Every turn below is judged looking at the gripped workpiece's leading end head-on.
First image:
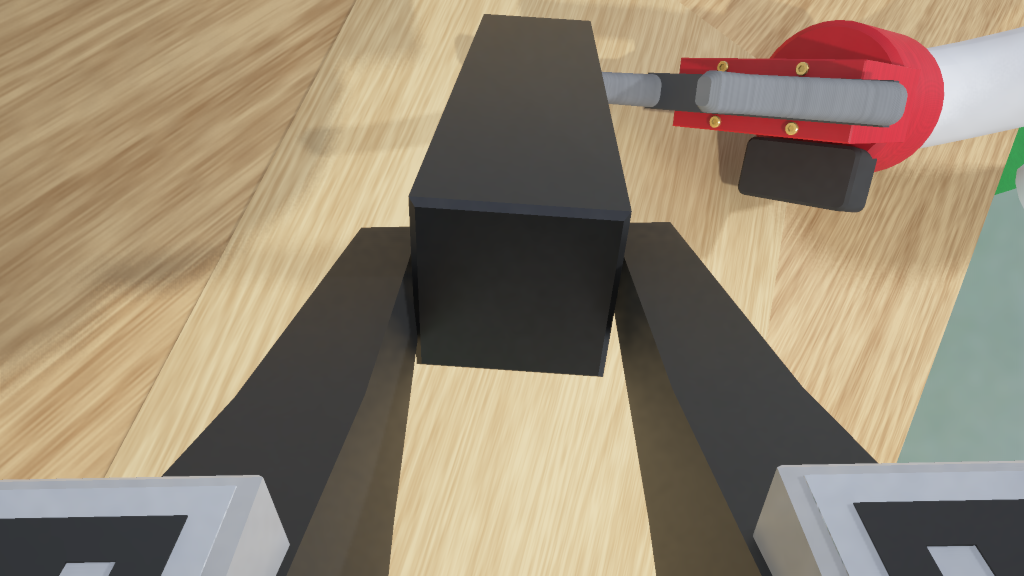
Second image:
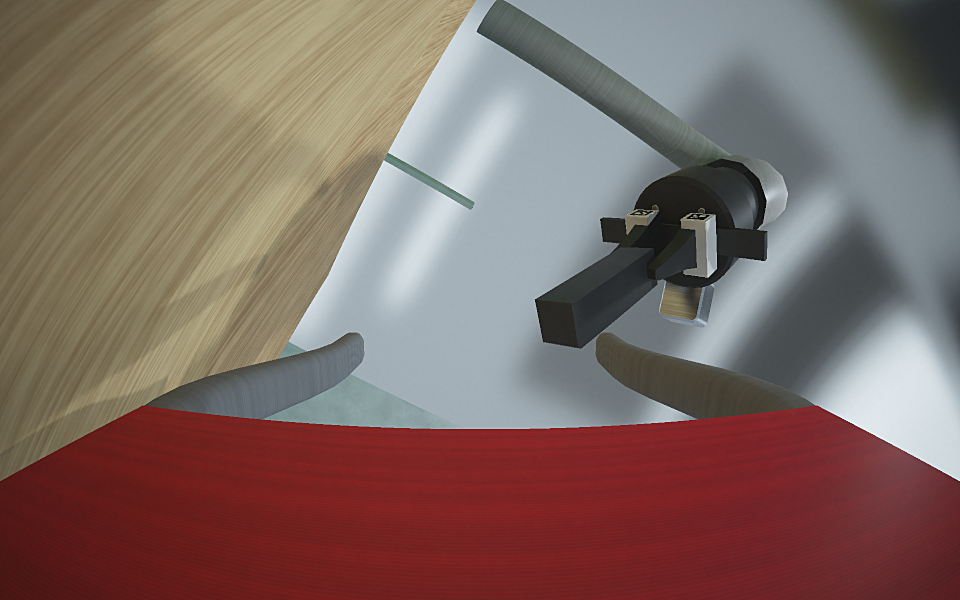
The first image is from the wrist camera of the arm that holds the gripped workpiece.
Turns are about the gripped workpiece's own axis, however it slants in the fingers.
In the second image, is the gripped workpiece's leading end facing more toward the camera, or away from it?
toward

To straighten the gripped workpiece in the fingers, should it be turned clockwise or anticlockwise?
clockwise

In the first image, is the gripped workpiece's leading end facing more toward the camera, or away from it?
away
